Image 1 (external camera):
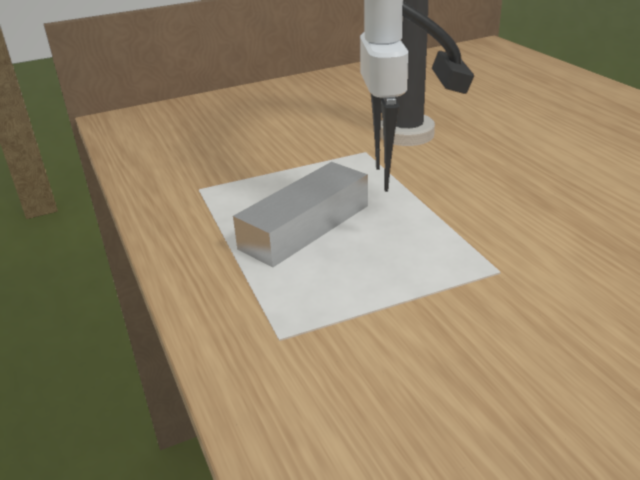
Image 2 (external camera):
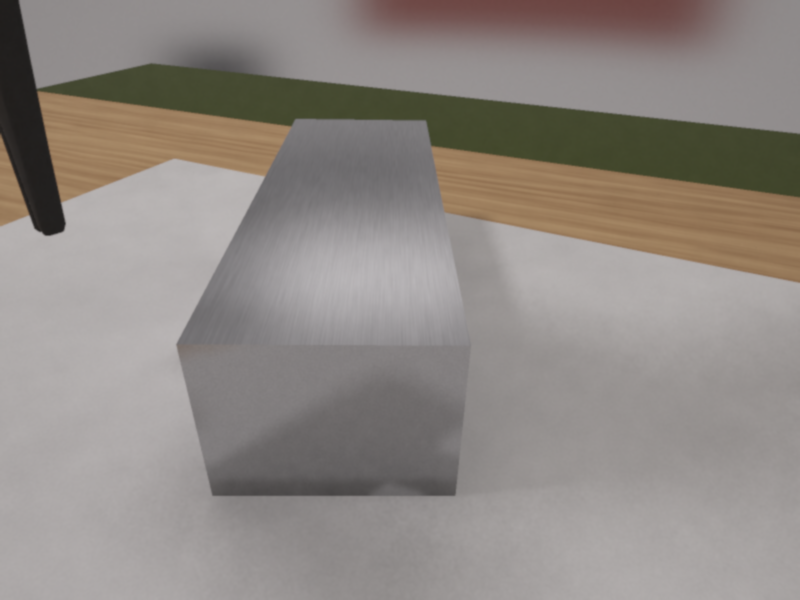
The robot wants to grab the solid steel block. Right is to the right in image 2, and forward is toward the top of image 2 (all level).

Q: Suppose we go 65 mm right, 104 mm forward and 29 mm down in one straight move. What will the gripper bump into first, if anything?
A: The solid steel block
